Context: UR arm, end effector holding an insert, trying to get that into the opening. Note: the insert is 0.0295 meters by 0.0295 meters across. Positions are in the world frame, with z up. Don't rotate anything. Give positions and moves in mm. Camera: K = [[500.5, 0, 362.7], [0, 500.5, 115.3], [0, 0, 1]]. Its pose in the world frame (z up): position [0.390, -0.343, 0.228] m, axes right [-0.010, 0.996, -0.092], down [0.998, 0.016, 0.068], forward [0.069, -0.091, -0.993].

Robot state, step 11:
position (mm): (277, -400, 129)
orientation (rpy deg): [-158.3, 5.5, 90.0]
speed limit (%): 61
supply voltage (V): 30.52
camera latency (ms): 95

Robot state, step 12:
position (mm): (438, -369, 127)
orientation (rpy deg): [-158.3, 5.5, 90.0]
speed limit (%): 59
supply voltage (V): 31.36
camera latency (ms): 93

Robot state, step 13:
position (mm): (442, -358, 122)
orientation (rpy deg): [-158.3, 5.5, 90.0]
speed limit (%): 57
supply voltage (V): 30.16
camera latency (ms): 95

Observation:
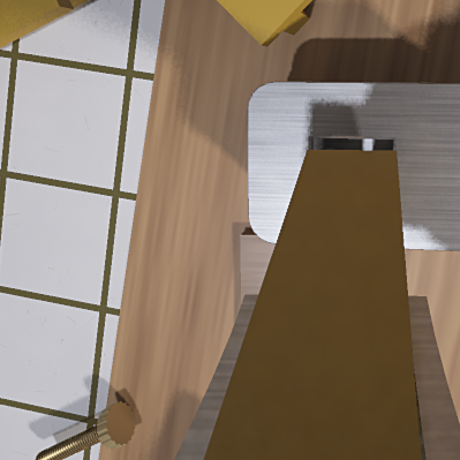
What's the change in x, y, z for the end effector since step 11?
(165, 42, -7)

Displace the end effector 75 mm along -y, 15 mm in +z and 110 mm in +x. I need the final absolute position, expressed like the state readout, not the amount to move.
(552, -433, 137)

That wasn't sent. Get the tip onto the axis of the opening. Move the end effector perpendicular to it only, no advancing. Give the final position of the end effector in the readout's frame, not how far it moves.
(441, -360, 122)
